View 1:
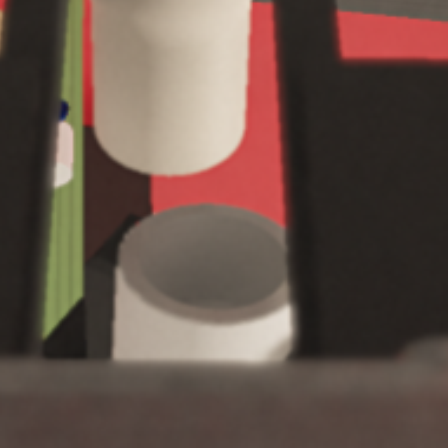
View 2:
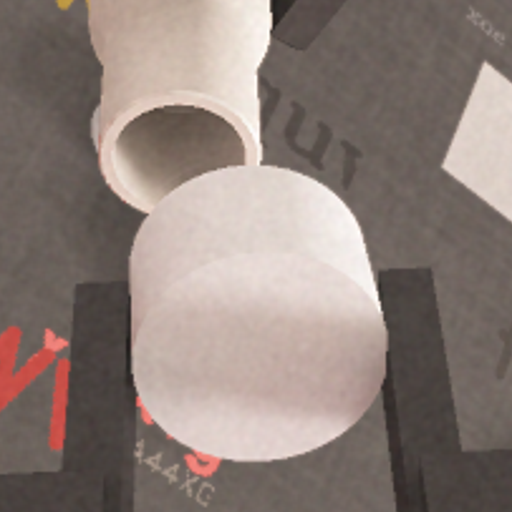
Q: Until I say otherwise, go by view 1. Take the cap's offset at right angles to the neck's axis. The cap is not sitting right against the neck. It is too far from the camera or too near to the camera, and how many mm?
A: Too near to the camera, by 4 mm.

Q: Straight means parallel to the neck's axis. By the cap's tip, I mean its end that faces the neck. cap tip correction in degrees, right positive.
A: -2

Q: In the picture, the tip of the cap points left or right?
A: right

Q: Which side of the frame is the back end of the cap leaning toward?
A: Left

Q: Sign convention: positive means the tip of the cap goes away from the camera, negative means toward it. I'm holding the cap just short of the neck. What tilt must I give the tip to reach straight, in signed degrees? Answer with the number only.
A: -10

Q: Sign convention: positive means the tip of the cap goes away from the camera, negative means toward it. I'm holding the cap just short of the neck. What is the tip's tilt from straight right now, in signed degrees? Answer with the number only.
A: 10

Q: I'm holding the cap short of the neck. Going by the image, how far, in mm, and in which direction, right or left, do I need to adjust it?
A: 6 mm, left

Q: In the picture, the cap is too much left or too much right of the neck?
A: Too much right
